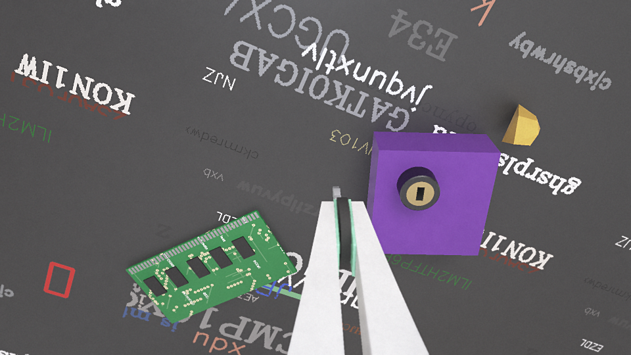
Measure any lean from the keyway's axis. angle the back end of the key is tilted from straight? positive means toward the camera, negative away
-2°
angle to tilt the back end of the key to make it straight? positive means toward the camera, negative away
+2°
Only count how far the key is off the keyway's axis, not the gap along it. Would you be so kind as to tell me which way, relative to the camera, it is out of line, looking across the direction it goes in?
Toward the camera
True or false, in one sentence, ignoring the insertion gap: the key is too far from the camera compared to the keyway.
False, it is not too far from the camera.
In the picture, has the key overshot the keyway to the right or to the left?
It has overshot to the left.
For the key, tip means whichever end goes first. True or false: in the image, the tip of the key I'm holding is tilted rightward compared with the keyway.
False
